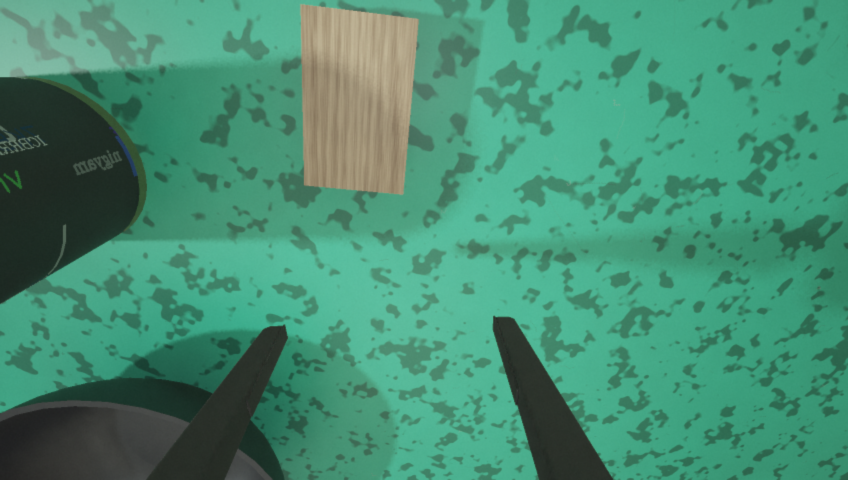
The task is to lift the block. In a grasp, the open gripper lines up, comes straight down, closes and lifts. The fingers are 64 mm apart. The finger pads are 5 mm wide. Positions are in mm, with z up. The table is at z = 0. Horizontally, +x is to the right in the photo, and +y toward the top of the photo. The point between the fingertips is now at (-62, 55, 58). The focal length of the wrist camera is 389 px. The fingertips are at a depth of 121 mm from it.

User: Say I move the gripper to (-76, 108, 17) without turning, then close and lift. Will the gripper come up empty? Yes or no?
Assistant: No
